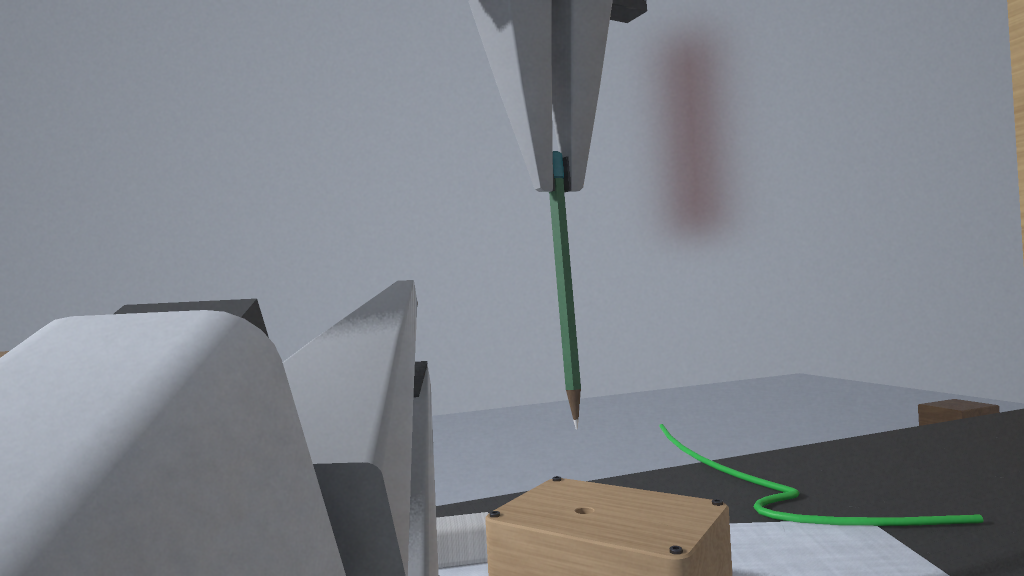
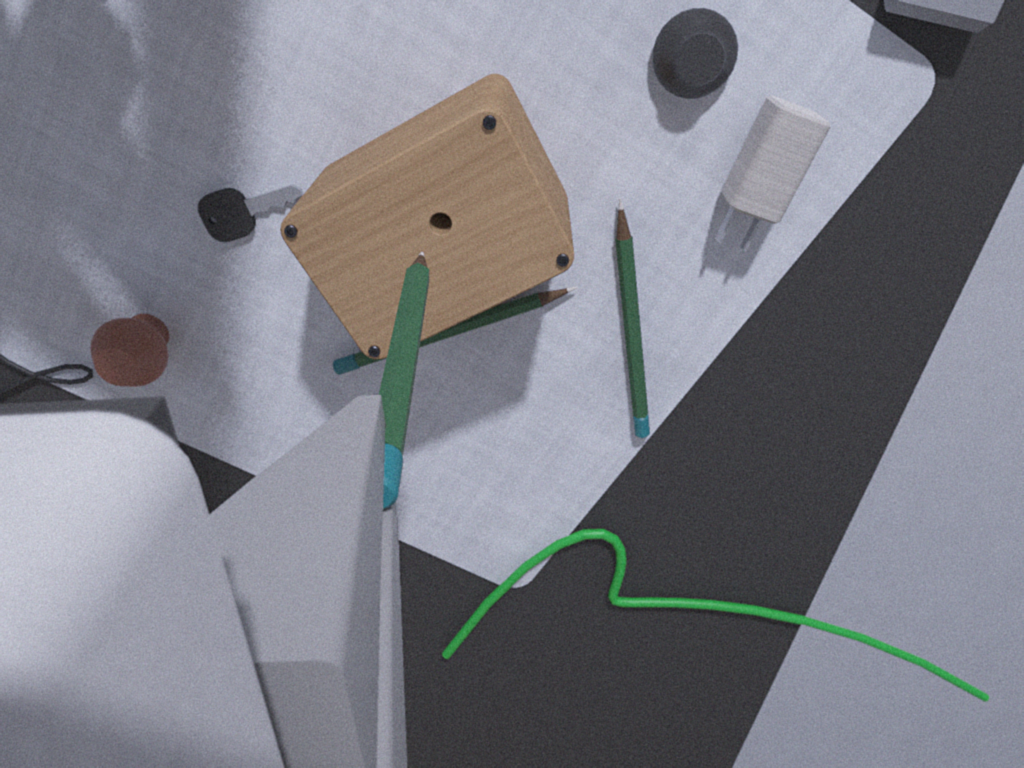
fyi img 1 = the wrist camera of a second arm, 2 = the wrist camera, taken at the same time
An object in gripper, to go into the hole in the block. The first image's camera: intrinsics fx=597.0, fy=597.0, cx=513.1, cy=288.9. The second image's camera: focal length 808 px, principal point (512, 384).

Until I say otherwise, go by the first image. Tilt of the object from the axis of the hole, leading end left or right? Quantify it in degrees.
2° right
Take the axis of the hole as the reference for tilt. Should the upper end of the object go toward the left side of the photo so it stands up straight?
No
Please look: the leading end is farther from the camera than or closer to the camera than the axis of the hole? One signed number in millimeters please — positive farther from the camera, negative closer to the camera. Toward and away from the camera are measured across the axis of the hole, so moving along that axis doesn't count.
-3.7
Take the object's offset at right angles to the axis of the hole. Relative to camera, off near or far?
Near
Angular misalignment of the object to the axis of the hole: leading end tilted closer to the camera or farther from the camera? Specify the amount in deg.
2° closer
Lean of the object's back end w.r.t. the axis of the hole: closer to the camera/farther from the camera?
Farther
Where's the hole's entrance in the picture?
(584, 510)
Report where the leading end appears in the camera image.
(576, 429)
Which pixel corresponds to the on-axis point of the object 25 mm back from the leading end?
(572, 375)
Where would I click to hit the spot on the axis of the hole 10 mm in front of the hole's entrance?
(583, 489)
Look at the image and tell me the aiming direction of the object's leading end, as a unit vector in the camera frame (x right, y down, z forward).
[0.08, 1.00, -0.06]
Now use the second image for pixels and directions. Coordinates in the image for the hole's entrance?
(440, 223)
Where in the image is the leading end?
(422, 253)
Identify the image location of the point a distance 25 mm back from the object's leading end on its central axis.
(416, 282)
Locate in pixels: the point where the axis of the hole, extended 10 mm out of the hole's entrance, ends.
(437, 232)
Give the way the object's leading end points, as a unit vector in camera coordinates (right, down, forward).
[-0.03, -0.50, 0.86]
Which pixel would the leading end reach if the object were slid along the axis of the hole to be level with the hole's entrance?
(434, 215)
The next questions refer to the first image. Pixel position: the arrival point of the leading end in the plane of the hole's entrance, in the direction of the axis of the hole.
(581, 513)
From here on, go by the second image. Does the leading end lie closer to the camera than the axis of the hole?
Yes
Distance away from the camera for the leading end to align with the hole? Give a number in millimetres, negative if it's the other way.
2.5
